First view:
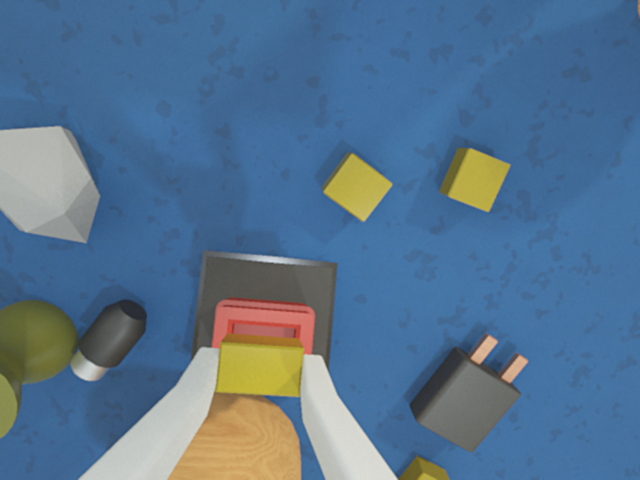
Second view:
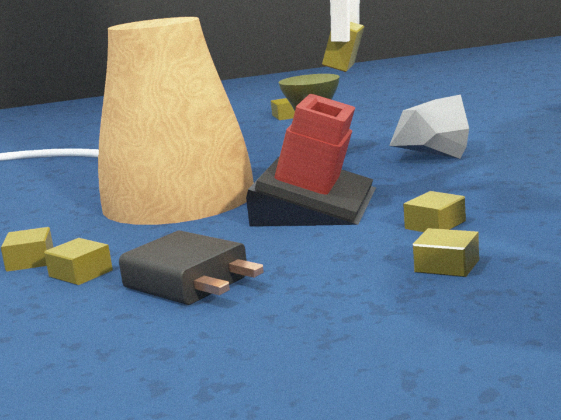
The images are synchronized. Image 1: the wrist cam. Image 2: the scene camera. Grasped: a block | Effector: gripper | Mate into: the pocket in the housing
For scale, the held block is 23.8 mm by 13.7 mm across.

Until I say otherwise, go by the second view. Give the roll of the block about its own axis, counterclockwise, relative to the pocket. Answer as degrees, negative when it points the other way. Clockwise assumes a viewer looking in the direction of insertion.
0

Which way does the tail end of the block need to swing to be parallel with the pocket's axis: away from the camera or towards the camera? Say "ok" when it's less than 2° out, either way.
ok

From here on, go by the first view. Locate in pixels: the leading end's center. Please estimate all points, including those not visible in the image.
(261, 356)

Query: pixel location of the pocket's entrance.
(262, 345)

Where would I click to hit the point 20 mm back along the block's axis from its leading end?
(260, 368)

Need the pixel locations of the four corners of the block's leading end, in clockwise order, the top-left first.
(229, 335), (296, 340), (293, 377), (225, 373)

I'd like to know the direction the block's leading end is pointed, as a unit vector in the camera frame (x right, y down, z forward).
[-0.12, 0.09, 0.99]

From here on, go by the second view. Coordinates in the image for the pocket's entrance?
(326, 107)

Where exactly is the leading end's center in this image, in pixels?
(338, 65)

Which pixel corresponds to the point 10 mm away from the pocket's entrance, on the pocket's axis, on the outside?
(331, 89)

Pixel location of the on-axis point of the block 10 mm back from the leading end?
(342, 47)

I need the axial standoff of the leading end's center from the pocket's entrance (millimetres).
24 mm

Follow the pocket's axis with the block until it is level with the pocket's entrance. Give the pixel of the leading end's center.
(326, 107)

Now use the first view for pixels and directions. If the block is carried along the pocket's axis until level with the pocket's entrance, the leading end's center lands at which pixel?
(262, 345)
